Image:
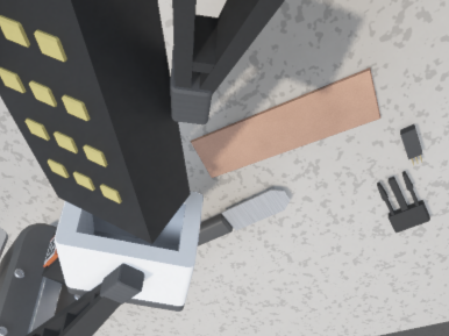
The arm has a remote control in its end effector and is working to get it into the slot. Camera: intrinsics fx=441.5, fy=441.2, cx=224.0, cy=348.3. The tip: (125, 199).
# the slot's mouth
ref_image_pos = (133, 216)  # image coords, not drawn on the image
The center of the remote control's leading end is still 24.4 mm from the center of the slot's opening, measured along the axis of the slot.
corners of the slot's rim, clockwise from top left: (88, 182), (186, 202), (178, 251), (75, 232)
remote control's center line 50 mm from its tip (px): (57, 16)
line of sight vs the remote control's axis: 43°
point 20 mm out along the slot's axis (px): (133, 176)
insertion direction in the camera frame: [-0.20, 0.35, 0.92]
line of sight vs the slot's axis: 37°
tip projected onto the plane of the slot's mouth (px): (125, 246)
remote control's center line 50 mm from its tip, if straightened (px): (122, 24)
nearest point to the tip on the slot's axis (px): (133, 166)

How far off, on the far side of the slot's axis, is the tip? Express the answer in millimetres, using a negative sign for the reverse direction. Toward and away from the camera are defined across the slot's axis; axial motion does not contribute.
-12.3

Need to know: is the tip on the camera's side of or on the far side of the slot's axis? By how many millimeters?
camera's side, 12.3 mm

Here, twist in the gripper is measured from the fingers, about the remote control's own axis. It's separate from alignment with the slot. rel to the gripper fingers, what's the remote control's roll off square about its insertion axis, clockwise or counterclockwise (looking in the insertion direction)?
clockwise

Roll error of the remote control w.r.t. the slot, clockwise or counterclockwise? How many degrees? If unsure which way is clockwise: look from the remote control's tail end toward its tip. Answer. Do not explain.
clockwise, 26°

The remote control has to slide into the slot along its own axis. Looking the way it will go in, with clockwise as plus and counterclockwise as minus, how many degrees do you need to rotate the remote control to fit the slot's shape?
-26°

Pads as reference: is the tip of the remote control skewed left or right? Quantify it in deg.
right, 10°

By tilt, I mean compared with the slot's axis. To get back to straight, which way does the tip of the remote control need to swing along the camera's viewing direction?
Away from the camera

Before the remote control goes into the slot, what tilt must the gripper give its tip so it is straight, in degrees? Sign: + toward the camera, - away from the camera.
-2°

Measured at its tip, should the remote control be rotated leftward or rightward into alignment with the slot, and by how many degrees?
Leftward, 14°
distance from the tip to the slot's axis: 12.5 mm
